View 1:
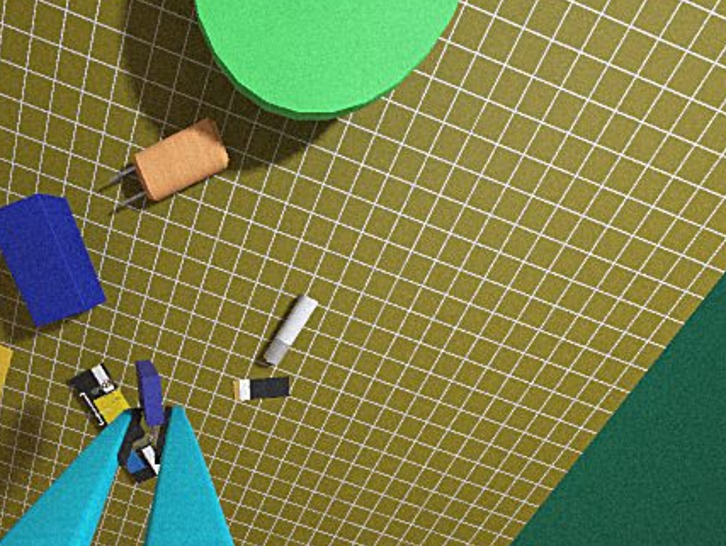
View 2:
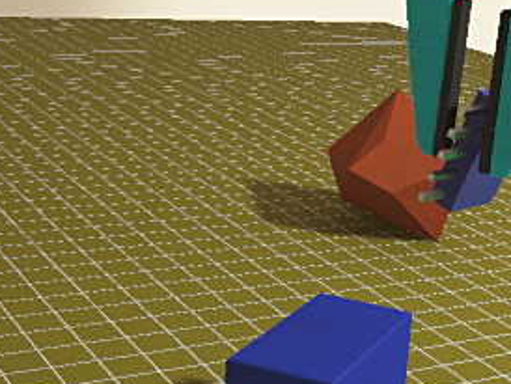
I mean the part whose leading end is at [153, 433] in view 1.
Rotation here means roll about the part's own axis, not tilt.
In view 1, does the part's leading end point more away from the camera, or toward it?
Away
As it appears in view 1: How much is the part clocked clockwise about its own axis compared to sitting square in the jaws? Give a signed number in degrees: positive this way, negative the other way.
-15
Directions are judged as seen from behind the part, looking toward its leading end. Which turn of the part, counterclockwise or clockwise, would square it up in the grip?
Clockwise
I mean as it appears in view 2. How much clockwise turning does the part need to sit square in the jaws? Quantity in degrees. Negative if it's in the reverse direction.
-15
